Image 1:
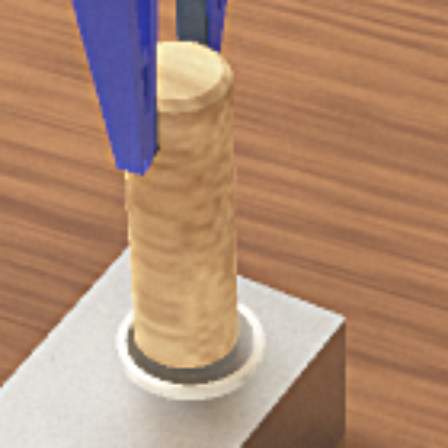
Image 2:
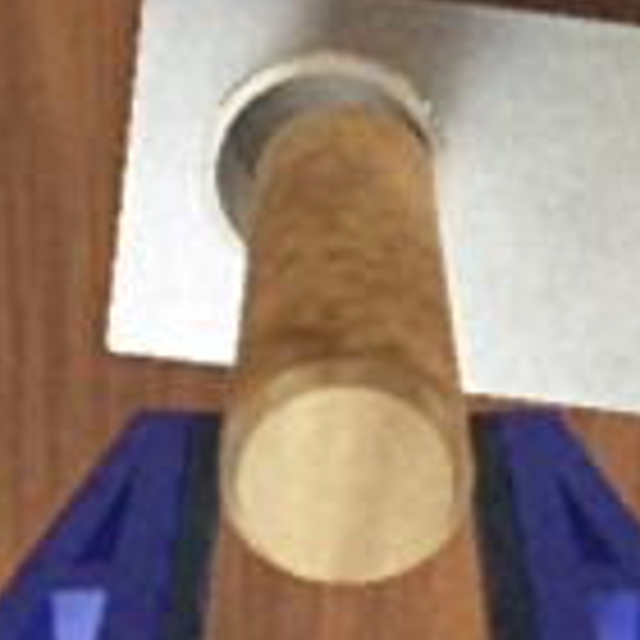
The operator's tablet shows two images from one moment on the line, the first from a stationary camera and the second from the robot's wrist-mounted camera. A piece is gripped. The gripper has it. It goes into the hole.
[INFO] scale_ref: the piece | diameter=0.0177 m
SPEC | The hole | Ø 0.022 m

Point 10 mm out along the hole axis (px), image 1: x=188, y=297
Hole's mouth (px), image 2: x=324, y=177
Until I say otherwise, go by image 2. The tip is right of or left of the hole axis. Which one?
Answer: Right
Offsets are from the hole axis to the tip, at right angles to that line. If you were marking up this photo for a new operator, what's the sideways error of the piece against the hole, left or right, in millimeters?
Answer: Right, 2.0 mm
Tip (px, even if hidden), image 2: x=344, y=183
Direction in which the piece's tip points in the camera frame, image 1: [0.12, 0.76, 0.63]
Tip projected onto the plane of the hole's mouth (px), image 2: x=344, y=175
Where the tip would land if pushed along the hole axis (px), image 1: x=186, y=347
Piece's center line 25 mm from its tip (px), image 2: x=344, y=284
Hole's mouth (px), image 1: x=190, y=339
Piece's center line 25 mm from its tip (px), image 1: x=181, y=229
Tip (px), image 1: x=186, y=337
